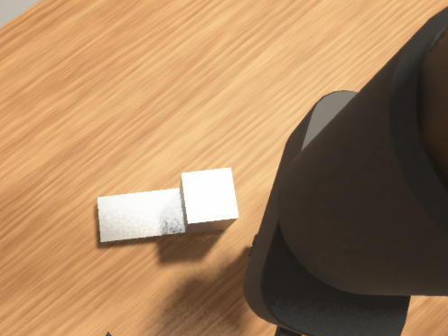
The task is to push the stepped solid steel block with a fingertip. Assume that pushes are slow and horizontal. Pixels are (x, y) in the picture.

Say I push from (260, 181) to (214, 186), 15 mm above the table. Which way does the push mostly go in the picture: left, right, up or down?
left

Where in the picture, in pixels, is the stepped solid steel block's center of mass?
(187, 206)

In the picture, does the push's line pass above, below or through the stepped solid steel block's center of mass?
Above it

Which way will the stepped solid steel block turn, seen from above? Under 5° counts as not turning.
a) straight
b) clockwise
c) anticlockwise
c
